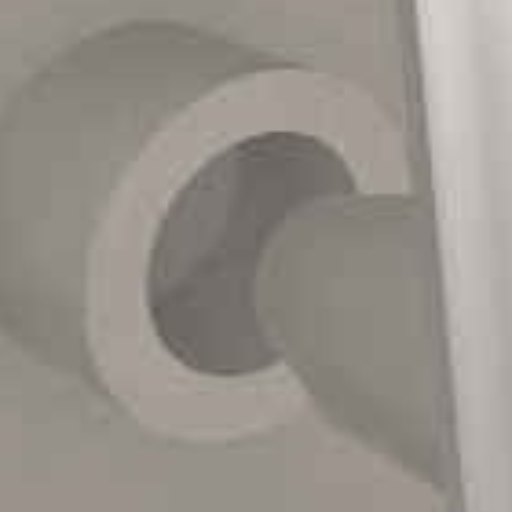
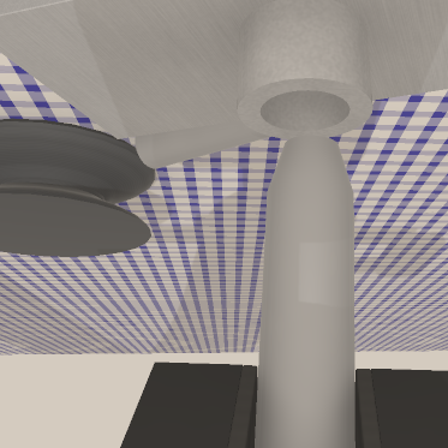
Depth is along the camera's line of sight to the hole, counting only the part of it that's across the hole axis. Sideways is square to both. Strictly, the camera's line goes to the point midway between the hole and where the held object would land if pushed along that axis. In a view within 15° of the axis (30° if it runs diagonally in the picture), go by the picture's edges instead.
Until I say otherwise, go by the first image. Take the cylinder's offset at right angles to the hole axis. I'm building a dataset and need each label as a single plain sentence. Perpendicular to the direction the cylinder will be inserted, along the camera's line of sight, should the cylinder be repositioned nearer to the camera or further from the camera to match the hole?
It should be repositioned further from the camera.
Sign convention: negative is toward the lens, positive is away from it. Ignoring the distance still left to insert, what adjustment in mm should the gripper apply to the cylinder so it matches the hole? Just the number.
0.7
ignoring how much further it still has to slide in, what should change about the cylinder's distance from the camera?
make it farther
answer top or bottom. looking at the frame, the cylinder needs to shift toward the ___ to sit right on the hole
bottom
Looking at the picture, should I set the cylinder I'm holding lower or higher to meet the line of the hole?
lower
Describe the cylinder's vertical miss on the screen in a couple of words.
Too far up
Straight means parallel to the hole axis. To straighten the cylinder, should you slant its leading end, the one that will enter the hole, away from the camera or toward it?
away
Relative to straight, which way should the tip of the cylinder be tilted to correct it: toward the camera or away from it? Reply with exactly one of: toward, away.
away
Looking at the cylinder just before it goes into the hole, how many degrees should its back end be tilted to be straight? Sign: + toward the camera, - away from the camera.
+2°
